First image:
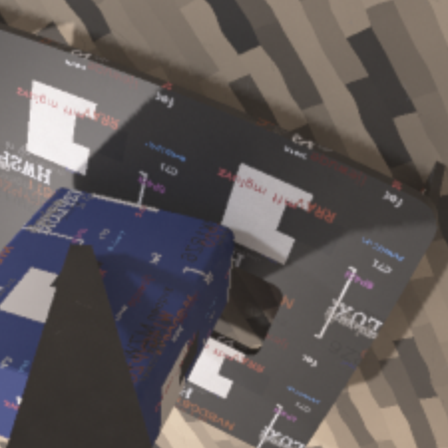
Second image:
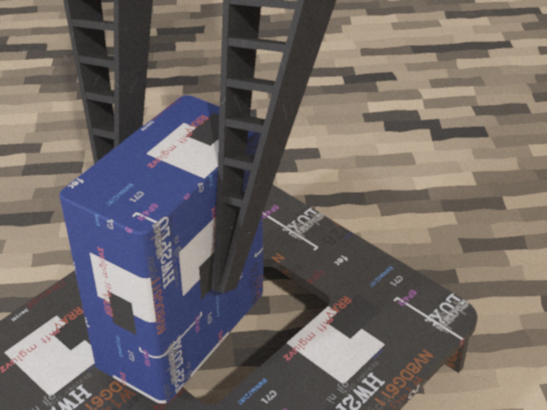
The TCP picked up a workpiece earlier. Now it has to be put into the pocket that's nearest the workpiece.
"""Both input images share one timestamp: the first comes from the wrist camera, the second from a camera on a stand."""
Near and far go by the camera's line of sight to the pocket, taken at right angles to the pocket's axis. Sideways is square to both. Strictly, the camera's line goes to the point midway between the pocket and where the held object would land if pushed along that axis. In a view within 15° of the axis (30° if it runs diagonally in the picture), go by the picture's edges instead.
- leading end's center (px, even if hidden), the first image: (142, 244)
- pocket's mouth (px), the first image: (184, 286)
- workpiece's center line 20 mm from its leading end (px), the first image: (114, 284)
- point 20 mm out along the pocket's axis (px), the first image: (158, 325)
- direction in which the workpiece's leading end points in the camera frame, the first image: [0.43, -0.65, 0.63]
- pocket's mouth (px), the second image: (241, 325)
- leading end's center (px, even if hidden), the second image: (182, 326)
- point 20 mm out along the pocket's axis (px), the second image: (237, 285)
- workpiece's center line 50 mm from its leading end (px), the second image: (171, 212)
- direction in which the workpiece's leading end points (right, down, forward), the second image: [-0.01, 0.75, 0.66]
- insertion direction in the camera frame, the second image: [0.03, 0.73, 0.68]
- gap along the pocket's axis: 3.9 mm
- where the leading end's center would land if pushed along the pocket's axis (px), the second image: (183, 334)
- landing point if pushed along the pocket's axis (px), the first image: (147, 237)
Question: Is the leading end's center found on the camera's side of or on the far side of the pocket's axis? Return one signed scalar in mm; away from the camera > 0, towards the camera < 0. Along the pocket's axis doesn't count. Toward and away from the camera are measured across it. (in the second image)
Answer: -0.3
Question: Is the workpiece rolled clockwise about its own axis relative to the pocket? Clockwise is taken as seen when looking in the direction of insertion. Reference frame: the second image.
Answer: no
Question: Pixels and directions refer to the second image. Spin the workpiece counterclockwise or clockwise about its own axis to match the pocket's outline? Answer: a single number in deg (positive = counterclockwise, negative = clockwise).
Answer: -11
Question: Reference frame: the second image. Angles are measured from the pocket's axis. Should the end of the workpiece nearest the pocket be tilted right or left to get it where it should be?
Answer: right
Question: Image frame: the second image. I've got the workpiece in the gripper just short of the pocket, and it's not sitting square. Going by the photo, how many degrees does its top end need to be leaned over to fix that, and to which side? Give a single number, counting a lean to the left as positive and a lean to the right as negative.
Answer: 2°
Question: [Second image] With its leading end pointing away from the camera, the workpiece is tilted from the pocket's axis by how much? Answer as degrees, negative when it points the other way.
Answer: -1
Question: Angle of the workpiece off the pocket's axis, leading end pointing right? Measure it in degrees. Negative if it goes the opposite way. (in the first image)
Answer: -2
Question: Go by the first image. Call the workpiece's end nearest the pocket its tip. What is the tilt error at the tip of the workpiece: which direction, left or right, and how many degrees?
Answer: Left, 2°
